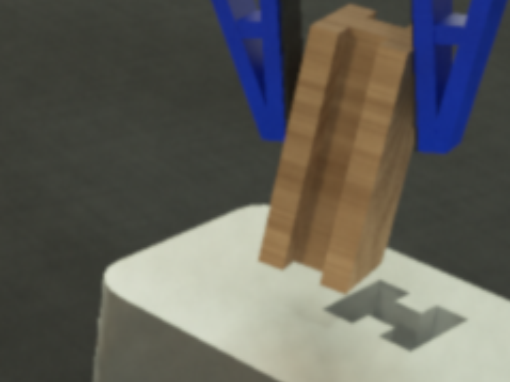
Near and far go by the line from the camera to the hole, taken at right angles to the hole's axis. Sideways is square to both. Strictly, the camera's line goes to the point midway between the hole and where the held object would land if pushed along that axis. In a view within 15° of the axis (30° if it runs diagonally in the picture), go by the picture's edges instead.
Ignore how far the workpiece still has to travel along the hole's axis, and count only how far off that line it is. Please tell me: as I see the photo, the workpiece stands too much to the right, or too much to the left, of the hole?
Too much to the left

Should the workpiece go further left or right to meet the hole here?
right

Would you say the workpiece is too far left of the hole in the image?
Yes

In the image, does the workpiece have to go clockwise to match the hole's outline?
Yes.

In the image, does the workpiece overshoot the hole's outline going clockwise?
No.

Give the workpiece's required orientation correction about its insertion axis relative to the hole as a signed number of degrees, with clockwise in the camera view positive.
12°

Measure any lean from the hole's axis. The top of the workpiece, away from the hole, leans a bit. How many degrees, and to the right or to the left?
3° to the right

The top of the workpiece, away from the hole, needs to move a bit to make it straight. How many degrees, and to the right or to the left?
3° to the left

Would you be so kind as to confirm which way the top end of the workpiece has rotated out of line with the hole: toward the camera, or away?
Away

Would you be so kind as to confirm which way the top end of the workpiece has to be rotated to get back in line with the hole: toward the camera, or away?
Toward
